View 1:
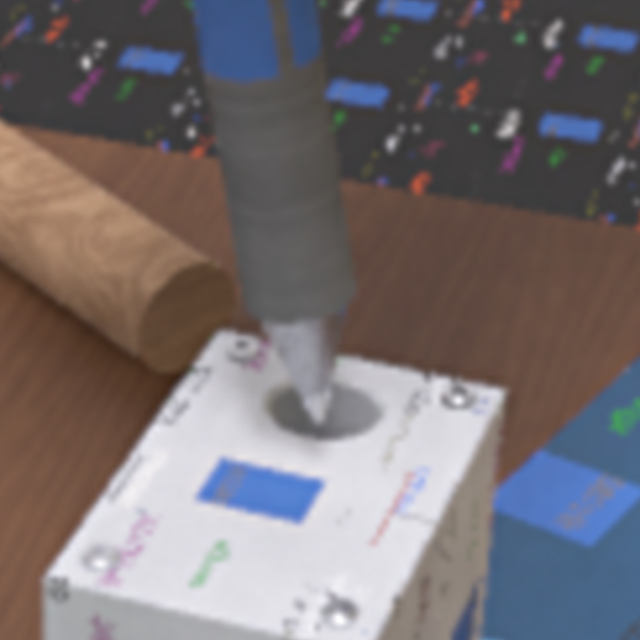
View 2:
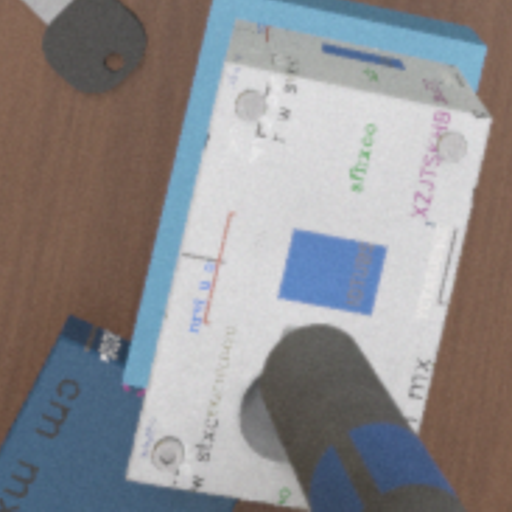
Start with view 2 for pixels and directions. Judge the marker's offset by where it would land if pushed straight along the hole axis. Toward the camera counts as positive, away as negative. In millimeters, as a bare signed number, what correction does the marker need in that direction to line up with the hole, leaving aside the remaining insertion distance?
-17

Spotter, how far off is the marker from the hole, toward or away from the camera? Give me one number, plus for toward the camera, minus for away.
+17 mm

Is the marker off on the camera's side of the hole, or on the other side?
the camera's side

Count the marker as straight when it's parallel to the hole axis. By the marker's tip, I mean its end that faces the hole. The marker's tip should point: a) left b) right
b

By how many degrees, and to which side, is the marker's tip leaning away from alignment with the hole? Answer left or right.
11 degrees, left
